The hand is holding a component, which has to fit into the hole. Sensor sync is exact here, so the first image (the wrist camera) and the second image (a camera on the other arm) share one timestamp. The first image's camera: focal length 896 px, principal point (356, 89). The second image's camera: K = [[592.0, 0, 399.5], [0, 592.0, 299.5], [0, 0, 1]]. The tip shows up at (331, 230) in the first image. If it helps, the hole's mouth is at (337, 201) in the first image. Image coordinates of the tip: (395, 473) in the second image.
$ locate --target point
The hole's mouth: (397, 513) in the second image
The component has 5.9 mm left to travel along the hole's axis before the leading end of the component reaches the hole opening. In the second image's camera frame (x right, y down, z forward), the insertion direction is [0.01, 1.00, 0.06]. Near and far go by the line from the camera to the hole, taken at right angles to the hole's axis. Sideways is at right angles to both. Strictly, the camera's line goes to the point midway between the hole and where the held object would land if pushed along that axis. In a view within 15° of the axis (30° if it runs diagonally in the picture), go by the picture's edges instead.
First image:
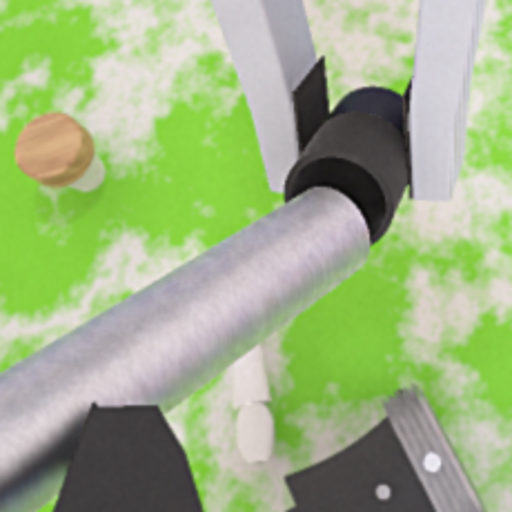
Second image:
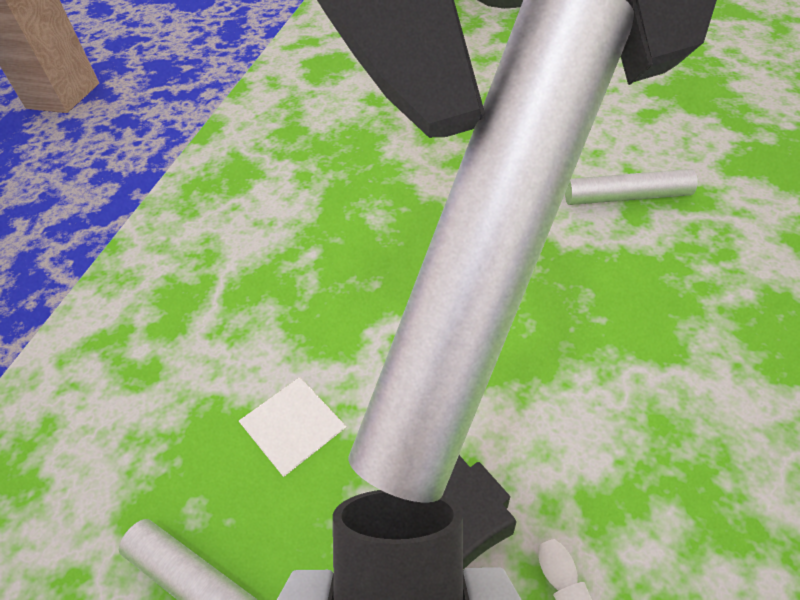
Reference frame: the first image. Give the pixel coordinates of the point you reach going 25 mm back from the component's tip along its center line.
(242, 290)
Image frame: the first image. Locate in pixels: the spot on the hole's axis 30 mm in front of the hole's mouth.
(288, 289)
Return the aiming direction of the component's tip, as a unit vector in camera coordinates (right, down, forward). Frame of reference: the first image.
[0.59, -0.29, 0.75]
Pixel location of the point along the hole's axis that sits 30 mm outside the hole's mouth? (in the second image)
(396, 341)
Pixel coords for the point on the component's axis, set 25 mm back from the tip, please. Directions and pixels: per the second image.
(446, 344)
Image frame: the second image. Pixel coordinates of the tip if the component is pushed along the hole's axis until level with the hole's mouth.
(396, 506)
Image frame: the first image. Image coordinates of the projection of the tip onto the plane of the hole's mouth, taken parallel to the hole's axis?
(340, 215)
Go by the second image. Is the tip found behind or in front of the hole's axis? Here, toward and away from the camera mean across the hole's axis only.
behind
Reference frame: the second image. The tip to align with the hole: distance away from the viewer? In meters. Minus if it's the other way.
-0.0029
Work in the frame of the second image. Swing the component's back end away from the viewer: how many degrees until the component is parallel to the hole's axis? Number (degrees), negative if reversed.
3
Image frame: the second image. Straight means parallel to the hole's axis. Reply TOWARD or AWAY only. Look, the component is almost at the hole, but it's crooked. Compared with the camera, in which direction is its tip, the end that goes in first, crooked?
AWAY
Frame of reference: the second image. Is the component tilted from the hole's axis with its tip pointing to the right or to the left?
left
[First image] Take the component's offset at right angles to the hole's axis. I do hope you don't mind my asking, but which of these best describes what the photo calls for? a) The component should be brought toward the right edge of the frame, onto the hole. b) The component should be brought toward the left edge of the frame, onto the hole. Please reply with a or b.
b
